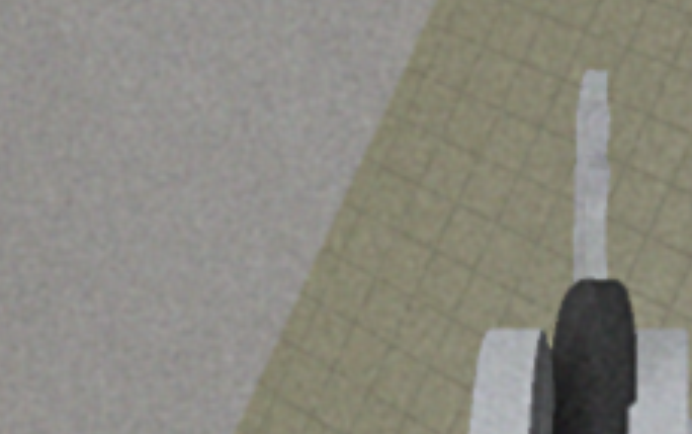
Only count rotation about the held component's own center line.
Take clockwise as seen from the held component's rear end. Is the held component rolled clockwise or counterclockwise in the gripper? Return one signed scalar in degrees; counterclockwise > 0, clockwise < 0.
-18.0

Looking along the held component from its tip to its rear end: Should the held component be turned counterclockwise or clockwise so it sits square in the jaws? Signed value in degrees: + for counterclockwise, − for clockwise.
-18.0

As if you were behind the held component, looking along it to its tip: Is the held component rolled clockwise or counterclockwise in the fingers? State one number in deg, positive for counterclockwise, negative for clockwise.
-18.0
